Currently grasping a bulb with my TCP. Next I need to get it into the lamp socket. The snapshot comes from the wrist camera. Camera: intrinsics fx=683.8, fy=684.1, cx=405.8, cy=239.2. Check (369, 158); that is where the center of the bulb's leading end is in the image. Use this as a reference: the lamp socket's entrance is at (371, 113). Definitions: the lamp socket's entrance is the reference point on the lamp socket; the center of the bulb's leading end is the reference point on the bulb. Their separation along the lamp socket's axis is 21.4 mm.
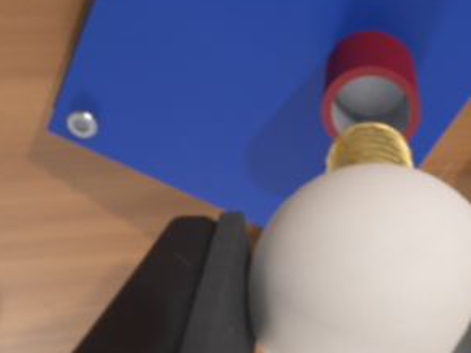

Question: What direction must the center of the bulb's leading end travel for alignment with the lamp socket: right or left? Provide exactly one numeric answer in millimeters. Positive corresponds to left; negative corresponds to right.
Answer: -0.4

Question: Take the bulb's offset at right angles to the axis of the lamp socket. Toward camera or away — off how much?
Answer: 3.9 mm toward the camera.

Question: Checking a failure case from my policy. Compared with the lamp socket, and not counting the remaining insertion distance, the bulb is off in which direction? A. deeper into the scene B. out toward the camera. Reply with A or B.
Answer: B

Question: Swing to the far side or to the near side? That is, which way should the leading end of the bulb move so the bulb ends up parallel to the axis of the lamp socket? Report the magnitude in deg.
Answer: 0.0°

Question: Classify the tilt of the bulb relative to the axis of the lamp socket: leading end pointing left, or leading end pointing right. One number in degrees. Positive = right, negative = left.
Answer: -1.1

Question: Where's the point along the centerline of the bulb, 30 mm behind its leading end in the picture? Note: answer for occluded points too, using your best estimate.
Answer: (377, 304)

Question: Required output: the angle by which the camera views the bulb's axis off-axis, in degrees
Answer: 30.7°

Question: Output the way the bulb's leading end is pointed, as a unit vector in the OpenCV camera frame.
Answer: [-0.07, -0.61, 0.79]

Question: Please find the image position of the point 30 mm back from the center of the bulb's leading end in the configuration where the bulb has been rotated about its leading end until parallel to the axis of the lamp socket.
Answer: (371, 304)

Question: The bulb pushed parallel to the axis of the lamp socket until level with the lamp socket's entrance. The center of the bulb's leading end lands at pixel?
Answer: (368, 91)
